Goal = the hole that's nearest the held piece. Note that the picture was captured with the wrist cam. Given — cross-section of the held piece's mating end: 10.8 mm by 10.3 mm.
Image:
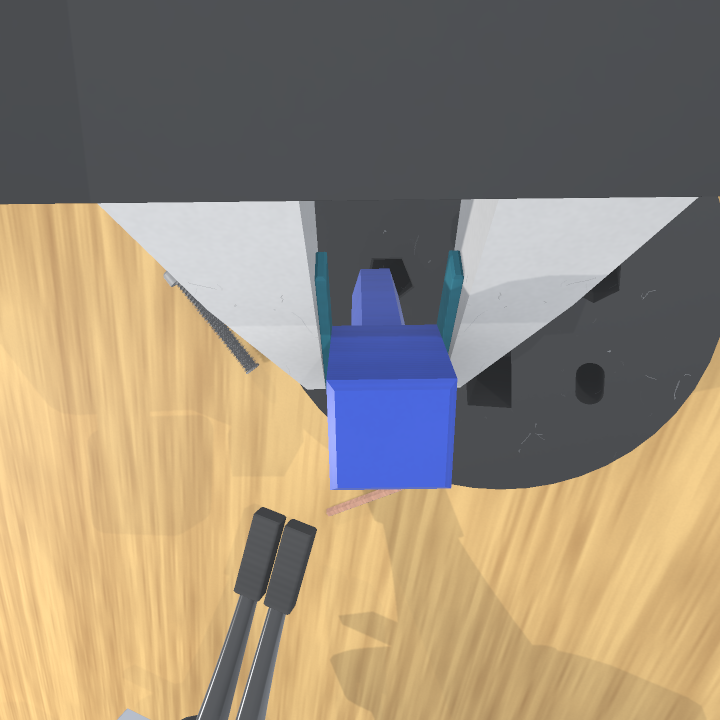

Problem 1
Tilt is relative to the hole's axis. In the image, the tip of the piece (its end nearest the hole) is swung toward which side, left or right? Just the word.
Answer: left

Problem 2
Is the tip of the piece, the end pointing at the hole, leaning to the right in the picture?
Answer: No

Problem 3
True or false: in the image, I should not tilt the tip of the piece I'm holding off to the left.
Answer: True

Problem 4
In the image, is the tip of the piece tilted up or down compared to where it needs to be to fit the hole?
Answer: down

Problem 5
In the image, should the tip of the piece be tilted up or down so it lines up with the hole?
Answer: up

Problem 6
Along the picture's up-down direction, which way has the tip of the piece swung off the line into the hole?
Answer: Downward

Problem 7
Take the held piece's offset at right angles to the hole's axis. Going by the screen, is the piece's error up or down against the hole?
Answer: The error is up on the screen.

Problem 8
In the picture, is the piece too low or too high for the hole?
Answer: It's too high in the picture.

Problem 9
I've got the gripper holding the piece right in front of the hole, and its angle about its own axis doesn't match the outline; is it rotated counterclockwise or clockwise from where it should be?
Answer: It's rotated 6° clockwise from where it should be.
